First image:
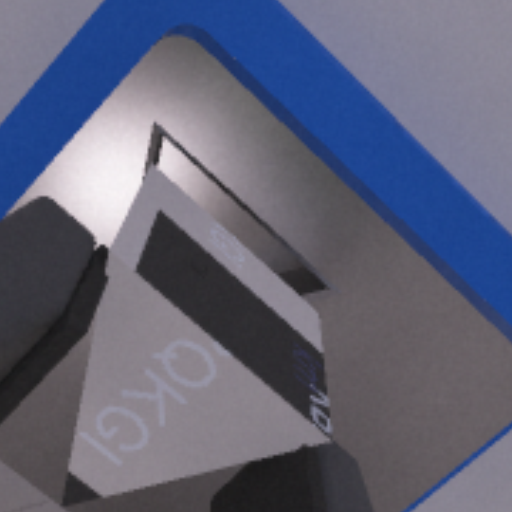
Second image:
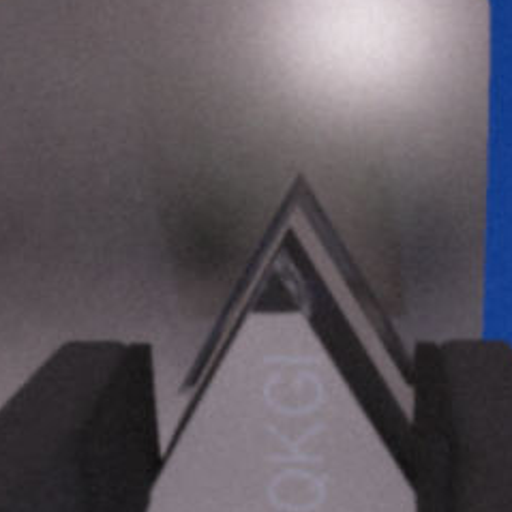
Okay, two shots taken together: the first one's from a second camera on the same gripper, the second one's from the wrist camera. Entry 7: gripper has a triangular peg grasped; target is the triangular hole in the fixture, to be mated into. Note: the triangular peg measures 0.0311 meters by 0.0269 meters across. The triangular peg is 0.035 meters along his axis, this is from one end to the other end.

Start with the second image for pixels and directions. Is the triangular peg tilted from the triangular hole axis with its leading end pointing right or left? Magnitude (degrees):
0°

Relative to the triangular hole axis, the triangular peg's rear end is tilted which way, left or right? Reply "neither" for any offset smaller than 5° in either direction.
neither

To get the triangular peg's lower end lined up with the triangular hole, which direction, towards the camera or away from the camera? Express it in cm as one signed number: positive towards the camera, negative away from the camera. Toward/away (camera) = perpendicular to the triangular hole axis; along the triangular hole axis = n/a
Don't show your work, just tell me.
-0.06

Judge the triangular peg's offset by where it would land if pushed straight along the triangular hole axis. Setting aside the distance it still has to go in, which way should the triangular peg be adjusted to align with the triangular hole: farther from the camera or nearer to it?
Farther
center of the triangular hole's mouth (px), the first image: (201, 260)
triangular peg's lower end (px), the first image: (193, 284)
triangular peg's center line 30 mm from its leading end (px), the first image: (172, 381)
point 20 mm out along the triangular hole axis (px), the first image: (190, 313)
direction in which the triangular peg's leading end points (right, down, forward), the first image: [0.03, -0.40, 0.92]
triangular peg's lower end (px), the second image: (299, 337)
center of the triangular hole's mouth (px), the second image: (302, 323)
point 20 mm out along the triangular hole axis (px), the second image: (294, 371)
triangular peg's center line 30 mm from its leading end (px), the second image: (283, 424)
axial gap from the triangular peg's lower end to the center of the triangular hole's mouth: 0.85 cm
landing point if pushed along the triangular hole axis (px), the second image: (302, 319)
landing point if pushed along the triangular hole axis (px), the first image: (198, 263)
